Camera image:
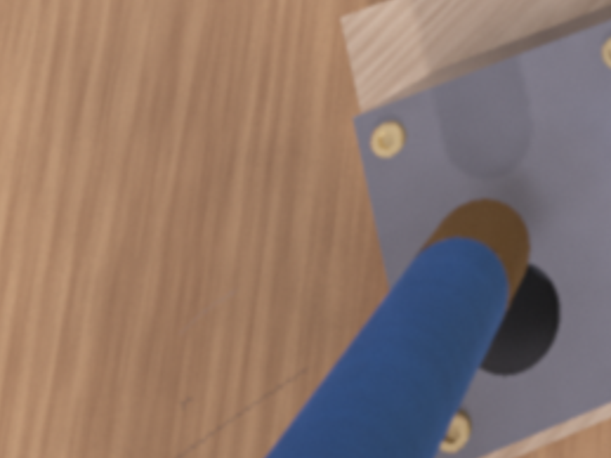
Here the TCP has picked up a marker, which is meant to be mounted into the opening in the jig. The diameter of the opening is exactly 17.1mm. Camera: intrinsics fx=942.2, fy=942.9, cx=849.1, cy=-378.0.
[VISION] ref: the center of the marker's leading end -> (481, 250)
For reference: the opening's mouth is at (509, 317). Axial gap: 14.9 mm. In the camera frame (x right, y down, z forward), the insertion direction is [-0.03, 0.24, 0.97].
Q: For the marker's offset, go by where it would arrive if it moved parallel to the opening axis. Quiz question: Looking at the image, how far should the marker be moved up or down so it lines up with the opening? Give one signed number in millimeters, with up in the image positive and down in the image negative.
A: -15.5 mm
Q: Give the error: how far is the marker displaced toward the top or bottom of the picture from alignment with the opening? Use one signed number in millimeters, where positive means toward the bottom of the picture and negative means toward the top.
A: -15.5 mm
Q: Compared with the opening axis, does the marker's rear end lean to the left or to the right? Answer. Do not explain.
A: Right
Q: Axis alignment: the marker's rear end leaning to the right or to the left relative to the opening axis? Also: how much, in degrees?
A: 4 deg right
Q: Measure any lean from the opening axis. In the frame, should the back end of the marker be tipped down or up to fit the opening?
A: up
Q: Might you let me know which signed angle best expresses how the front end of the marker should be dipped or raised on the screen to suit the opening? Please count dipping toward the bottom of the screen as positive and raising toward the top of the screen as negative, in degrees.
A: +3°
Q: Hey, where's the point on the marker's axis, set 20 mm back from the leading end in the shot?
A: (440, 316)
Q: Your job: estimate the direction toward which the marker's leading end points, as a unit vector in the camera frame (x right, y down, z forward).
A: [-0.10, 0.19, 0.98]
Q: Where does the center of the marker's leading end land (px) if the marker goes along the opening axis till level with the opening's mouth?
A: (511, 214)
